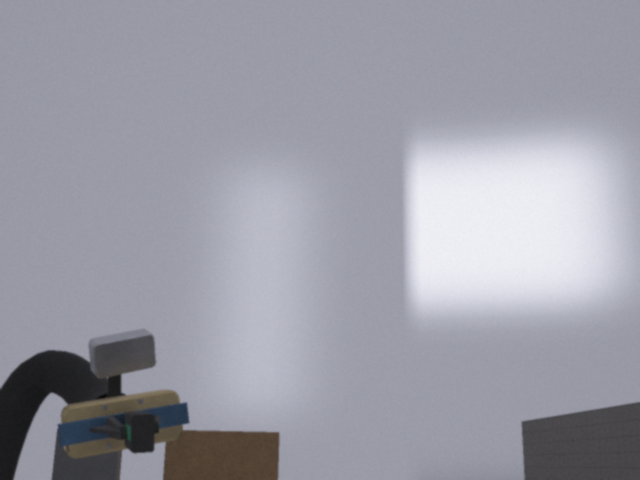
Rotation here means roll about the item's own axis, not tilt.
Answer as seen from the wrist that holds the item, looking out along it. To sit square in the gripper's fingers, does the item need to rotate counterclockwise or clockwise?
clockwise
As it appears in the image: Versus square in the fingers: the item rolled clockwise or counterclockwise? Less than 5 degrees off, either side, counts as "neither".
clockwise
